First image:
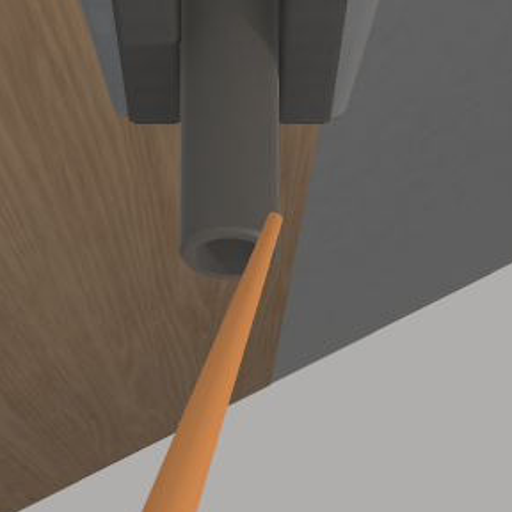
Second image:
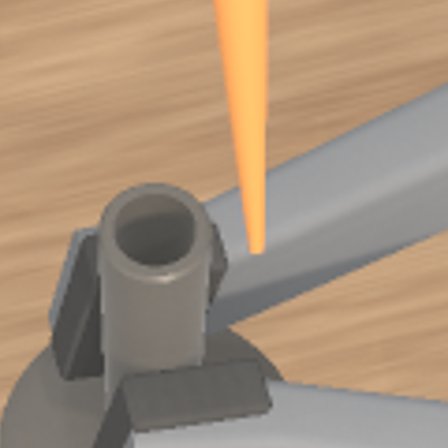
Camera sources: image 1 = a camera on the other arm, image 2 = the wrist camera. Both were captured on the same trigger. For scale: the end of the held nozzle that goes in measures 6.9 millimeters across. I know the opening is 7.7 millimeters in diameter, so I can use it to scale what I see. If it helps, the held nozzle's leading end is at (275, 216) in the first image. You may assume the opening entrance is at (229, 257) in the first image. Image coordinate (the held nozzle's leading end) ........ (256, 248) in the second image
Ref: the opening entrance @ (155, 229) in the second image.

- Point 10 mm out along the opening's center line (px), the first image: (229, 348)
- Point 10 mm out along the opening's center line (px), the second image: (156, 172)
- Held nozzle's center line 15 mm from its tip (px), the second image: (248, 118)
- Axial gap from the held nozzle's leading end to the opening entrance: 0.4 mm
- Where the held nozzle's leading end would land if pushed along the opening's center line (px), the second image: (256, 250)
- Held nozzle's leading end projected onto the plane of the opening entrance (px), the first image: (275, 212)

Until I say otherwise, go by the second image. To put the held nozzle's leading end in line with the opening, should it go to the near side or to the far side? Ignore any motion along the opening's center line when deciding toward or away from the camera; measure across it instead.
Far side

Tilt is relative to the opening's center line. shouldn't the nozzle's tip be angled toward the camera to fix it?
no

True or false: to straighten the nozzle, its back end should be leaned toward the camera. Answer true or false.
true

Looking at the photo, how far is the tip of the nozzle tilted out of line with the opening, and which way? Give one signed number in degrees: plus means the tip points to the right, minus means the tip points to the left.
7.1°

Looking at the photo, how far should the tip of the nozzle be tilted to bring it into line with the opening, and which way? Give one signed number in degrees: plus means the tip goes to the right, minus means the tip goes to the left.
-7.1°

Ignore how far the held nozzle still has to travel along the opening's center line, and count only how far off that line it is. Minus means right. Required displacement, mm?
9.4 mm

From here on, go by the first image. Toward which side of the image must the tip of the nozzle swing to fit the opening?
Left

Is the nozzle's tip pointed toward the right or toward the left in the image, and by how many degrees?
Toward the right, 19.2°
